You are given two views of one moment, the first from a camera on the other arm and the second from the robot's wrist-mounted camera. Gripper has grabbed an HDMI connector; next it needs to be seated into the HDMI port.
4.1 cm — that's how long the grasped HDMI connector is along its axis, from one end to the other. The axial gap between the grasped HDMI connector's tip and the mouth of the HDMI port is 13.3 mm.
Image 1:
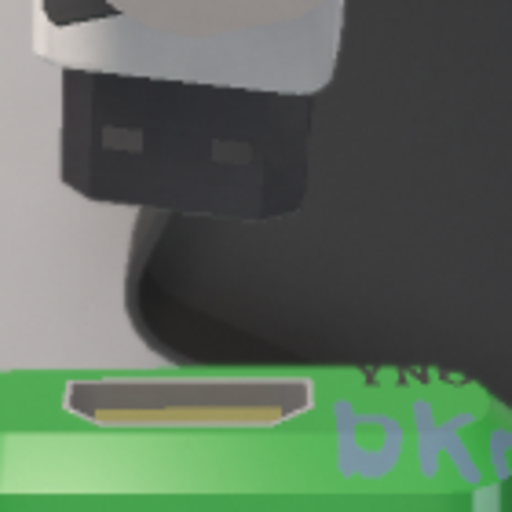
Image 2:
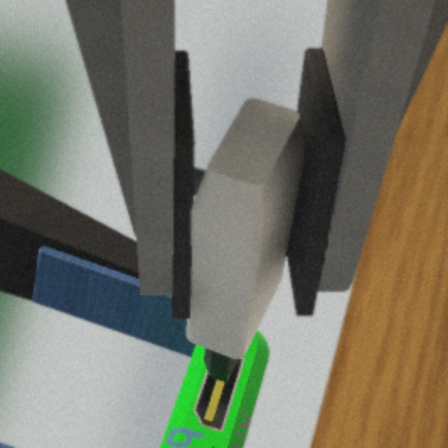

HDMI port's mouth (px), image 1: [187, 402]
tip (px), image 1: [179, 195]
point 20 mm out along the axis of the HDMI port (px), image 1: [177, 87]
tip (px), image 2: [230, 341]
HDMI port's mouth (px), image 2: [217, 389]
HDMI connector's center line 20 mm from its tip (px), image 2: [240, 259]
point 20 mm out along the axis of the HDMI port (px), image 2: [237, 315]
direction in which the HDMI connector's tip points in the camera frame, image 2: [0.01, 0.51, 0.86]
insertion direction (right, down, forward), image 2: [-0.08, 0.56, 0.82]
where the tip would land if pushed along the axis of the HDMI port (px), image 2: [218, 389]
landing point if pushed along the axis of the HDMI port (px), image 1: [186, 402]
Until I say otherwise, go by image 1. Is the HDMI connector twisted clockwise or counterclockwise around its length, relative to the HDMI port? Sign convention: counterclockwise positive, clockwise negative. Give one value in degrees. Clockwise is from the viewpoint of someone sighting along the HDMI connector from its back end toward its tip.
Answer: -8
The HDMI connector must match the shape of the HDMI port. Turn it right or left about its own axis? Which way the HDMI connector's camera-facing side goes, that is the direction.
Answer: right
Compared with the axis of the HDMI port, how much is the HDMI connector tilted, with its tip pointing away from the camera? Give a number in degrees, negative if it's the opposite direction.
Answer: 4
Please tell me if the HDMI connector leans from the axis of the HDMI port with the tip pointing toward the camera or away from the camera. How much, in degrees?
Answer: 4° away
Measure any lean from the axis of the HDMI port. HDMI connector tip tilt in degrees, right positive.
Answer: -4
